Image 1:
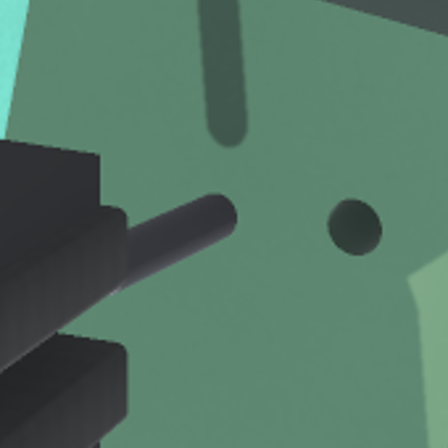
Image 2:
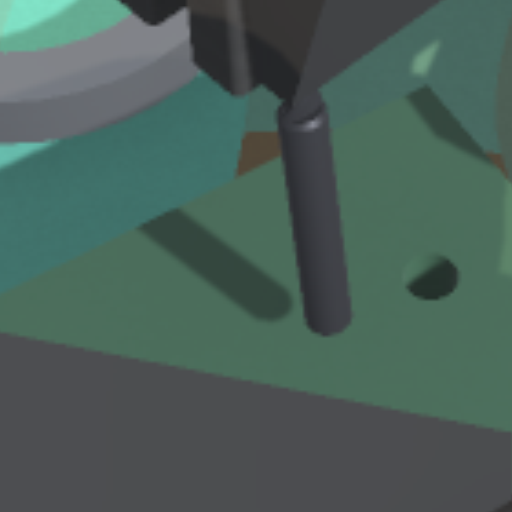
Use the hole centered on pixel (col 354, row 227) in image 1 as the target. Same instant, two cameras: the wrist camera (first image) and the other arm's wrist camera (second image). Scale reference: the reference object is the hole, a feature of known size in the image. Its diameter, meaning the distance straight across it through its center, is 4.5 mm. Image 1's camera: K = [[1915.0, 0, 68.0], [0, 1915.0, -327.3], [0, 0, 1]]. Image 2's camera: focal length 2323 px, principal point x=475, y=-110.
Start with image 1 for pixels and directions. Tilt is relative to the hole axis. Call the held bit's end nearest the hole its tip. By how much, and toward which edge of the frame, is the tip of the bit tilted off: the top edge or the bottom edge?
5° toward the bottom edge
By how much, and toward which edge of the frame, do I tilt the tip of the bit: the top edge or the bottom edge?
5° toward the top edge
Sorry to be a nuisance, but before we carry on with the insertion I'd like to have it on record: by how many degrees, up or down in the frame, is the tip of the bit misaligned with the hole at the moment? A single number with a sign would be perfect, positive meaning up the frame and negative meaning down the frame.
-5°
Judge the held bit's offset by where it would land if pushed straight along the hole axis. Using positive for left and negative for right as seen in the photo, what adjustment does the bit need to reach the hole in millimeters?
-10 mm
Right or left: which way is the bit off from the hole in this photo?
It's off to the left.
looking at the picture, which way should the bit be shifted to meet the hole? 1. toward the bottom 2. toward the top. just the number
1
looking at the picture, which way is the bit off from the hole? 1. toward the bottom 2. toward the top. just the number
2
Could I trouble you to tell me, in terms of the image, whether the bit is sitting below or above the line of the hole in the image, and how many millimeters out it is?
Above, 1 mm
